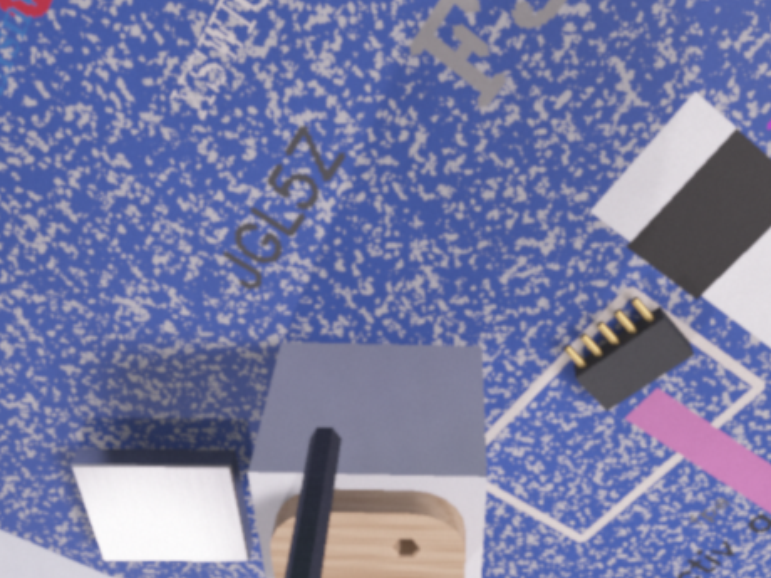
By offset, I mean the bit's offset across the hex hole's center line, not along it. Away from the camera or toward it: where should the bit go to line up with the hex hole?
Away from it

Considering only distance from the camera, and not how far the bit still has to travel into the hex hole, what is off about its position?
It is too close to the camera

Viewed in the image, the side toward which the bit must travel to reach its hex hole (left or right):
Right
